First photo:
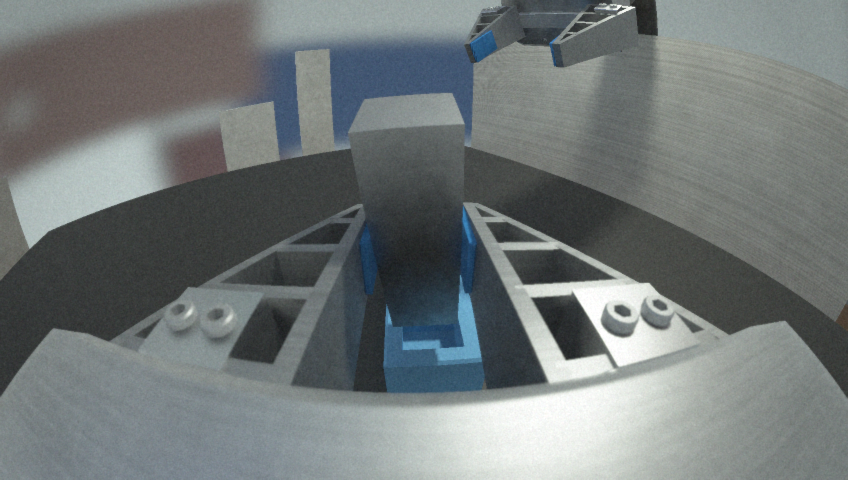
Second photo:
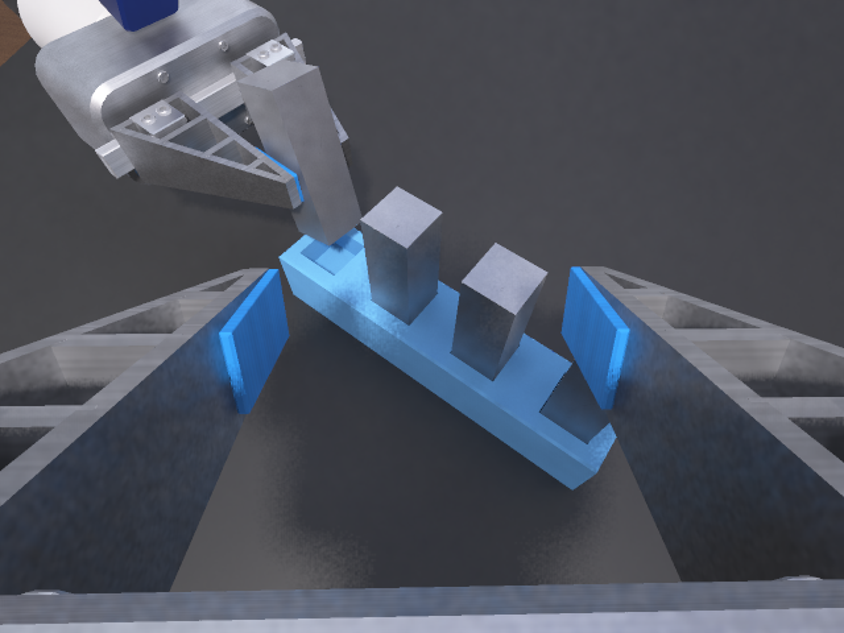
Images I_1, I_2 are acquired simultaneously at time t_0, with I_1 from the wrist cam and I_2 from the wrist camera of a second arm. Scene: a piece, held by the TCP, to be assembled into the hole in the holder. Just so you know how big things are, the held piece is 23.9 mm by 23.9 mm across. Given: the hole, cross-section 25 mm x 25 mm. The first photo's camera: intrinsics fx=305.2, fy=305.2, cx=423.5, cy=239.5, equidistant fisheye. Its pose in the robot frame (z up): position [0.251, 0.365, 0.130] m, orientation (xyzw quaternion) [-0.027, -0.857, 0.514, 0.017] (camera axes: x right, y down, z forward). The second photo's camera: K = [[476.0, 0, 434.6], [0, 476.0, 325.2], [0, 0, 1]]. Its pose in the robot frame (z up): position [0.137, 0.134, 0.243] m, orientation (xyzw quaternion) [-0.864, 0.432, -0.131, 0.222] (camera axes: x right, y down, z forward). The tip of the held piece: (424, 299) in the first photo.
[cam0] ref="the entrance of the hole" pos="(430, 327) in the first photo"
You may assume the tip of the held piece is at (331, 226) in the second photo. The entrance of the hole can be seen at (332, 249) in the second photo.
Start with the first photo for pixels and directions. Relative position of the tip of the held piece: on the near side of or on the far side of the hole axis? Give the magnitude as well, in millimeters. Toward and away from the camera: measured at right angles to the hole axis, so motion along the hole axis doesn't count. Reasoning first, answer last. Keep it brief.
The first photo: lower end at (424, 299), hole at (430, 327)
The second photo: lower end at (331, 226), hole at (332, 249)
Let g be the gap along the axis, d the offset away from the first photo's camera, and s the offset to the right in the first photo
s ≈ -2.9 mm
In the first photo it looks 10.7 mm out along the axis: 0.71 g + 0.7 d + 0.01 s = 10.7
In the second photo it looks 12.0 mm out along the axis: 0.64 g - 0.65 d - 0.41 s = 12.0
Solving: g = 16.0 mm, d = -0.9 mm
=> 0.9 mm to the near side

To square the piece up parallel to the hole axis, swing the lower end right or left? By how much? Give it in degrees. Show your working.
Lower end at (424, 299)
50 mm back along its center line: (414, 193)
If it were straight, that would be at (424, 174)
The difference has a component of 8.8 px left
At about 3.37 px/mm, that's 8.8 / 3.37 = 2.6 mm
Its top leans asin(2.6 / 50) = 3° that way, so its lower end points right
=> 3 deg left

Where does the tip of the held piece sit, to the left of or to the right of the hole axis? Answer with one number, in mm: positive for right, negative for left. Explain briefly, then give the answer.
Lower end at (424, 299), hole at (430, 327)
Gap along the axis ≈ 15.9 mm
Pushed straight in, it lands at (424, 328)
Its miss has a component of 6.8 px left
Scale that way ≈ 2.35 px/mm
Offset = 6.8 / 2.35 = 2.9 mm
=> -2.9

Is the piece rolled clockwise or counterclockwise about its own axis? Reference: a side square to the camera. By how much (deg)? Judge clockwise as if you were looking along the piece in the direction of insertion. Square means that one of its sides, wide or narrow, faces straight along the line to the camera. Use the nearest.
3 deg clockwise

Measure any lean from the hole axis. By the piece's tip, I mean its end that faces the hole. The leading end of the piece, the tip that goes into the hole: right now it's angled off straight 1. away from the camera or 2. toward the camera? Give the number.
1

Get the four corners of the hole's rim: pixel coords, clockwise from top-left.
(401, 309), (455, 306), (464, 346), (401, 350)

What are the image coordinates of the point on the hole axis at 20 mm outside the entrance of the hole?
(431, 290)

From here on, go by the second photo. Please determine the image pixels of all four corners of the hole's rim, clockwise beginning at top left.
(299, 252), (331, 225), (365, 246), (334, 276)

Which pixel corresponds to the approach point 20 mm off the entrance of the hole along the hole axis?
(326, 224)

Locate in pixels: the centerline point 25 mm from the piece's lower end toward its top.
(315, 183)

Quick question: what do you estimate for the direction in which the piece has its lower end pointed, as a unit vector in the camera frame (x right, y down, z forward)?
[0.13, 0.67, 0.74]

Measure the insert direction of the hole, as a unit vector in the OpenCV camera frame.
[-0.03, 0.50, 0.87]

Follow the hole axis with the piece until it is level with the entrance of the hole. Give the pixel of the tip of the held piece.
(335, 245)
